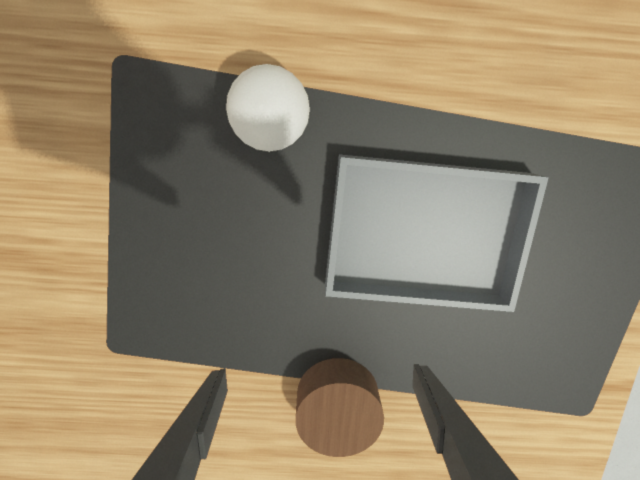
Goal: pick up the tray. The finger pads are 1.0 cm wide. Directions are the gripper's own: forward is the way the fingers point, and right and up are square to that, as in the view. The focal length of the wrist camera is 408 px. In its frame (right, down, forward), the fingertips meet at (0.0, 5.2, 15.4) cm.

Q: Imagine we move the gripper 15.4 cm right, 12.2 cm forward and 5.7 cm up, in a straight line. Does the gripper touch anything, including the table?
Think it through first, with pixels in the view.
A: Path of the gripper's tip: (320, 377) to (560, 174)
Height above the table: 12.7 cm to 0.5 cm
After 18.8 cm, a finger hits the tray at (494, 178).
Answer: Yes

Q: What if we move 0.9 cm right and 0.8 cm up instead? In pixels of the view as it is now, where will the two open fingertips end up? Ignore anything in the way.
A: (248, 360) and (436, 356)

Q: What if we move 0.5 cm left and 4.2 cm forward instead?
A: (234, 325) and (381, 322)

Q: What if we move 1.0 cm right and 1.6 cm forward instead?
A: (258, 354) and (427, 350)

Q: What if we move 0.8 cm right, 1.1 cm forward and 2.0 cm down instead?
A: (255, 403) and (422, 400)
